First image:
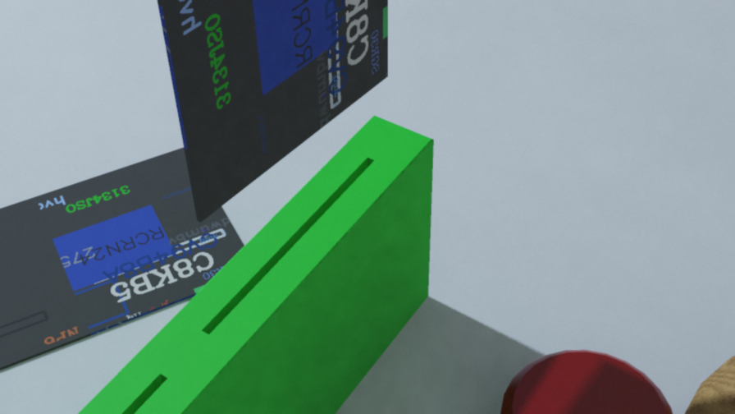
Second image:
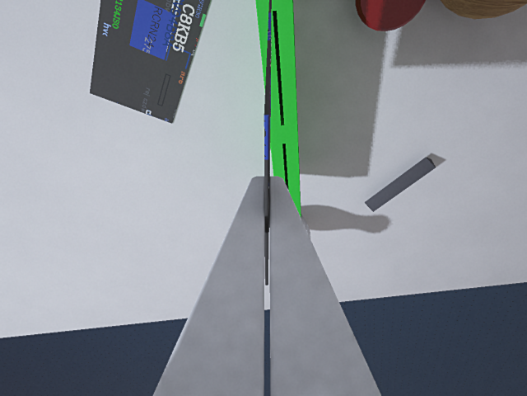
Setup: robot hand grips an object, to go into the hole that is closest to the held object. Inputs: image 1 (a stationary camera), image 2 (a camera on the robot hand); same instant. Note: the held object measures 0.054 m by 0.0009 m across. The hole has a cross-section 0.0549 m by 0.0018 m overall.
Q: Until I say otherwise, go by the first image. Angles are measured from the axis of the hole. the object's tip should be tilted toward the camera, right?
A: no
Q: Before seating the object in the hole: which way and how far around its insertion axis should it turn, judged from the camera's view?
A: counterclockwise 5°
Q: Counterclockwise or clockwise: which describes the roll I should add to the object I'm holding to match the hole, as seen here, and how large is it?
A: Counterclockwise, 5°.
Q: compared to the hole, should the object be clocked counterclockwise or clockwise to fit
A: counterclockwise
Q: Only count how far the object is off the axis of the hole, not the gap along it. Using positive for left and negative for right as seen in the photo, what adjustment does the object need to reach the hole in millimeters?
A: +3 mm
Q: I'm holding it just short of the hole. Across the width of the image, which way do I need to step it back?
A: To the left.
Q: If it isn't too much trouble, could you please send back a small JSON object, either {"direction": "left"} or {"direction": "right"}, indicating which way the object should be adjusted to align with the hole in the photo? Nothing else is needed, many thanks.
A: {"direction": "left"}
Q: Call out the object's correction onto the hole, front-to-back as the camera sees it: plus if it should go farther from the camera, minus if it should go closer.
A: -9 mm
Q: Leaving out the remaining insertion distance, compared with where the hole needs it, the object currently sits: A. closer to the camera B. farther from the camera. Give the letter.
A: B
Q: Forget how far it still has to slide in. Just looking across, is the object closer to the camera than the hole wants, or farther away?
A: farther away
